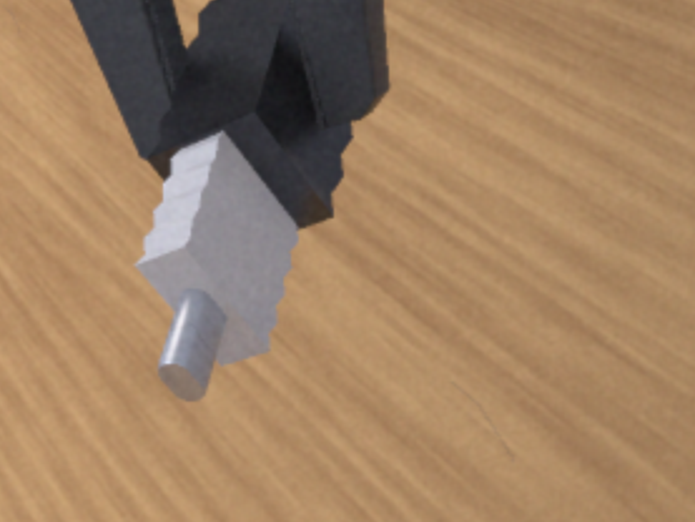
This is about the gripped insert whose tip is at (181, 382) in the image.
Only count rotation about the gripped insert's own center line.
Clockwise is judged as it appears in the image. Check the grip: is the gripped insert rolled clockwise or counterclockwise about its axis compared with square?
Counterclockwise
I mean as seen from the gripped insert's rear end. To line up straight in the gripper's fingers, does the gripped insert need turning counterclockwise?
Yes
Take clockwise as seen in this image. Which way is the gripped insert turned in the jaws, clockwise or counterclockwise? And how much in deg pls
Counterclockwise, 10°
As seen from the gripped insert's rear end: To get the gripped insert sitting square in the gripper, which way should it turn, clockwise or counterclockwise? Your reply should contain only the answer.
Counterclockwise
